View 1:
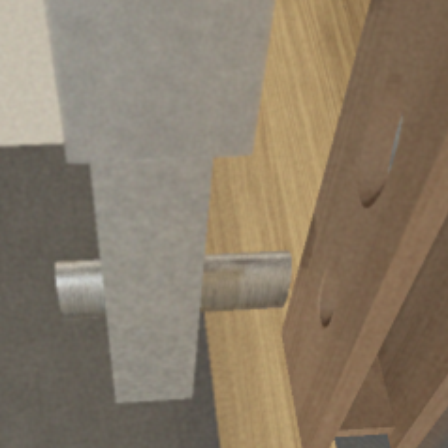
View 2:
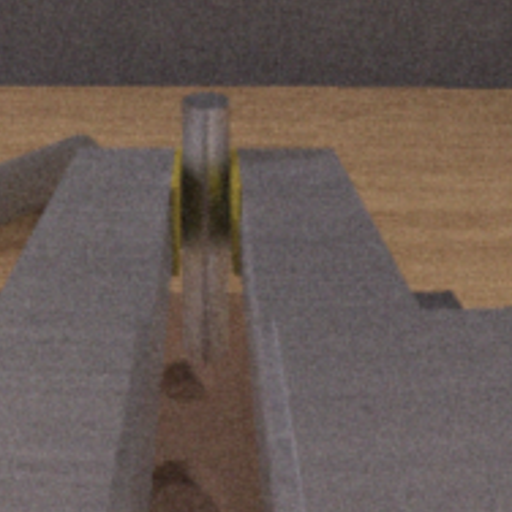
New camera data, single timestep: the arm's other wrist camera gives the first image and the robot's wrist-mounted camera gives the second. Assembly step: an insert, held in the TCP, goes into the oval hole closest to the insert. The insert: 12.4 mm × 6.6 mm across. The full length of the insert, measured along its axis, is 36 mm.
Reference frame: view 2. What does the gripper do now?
Move the insert 3.1 mm left and 1.2 mm farther from the camera. Then guide it straight in.
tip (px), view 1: (284, 280)
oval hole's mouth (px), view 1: (326, 297)
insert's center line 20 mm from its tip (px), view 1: (161, 286)
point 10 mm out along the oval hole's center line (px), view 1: (265, 300)
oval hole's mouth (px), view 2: (185, 379)
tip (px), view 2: (206, 343)
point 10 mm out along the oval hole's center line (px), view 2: (184, 319)
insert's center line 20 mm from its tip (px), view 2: (206, 215)
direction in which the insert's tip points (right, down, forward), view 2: [0.00, 0.97, 0.23]
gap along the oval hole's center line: 6.6 mm
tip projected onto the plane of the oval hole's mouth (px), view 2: (206, 382)
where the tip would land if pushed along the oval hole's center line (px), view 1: (324, 277)
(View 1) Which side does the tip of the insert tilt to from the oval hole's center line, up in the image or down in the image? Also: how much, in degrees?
0°
